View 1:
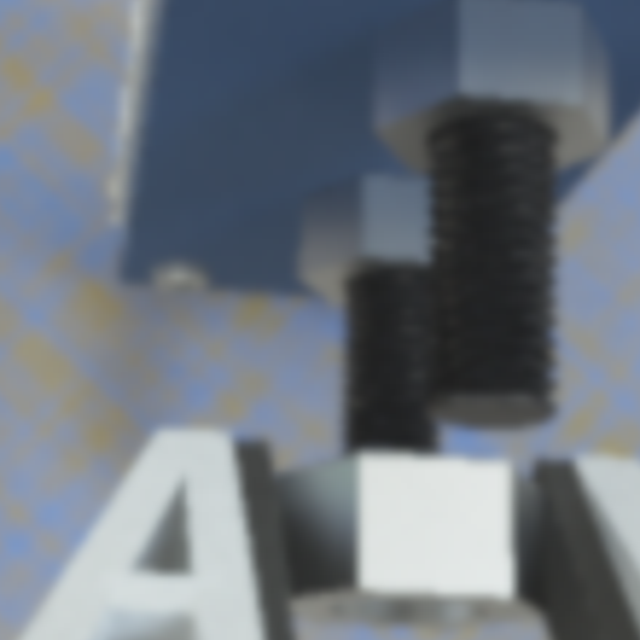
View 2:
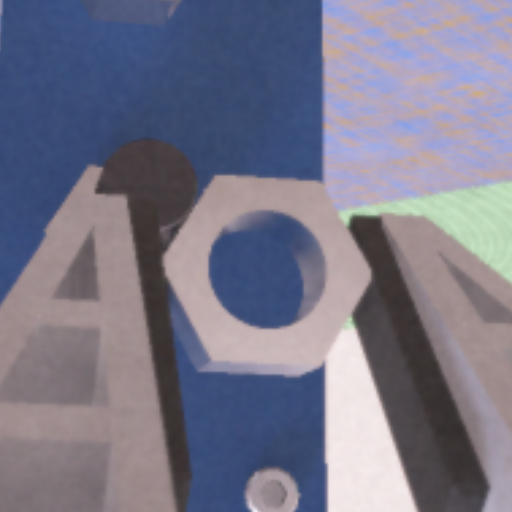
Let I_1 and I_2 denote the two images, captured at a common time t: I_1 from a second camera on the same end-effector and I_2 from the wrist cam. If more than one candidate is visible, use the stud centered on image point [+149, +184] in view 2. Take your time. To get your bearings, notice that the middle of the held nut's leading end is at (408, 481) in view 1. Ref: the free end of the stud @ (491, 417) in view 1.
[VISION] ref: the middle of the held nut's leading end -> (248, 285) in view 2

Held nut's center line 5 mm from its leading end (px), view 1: (408, 576)
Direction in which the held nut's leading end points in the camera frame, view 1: [0.03, -0.96, 0.29]
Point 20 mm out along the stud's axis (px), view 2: (189, 100)
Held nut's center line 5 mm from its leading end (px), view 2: (262, 273)
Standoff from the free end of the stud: 6 mm
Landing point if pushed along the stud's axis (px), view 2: (233, 300)
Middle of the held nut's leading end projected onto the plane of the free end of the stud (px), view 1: (410, 372)
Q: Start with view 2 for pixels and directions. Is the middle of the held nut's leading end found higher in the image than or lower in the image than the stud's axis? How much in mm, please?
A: Lower, 9 mm
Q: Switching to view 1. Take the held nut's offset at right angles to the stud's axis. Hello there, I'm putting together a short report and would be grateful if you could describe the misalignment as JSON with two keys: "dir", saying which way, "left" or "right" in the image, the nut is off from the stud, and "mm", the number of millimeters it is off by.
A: {"dir": "left", "mm": 5}
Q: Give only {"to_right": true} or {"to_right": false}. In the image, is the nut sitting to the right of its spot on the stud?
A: {"to_right": false}
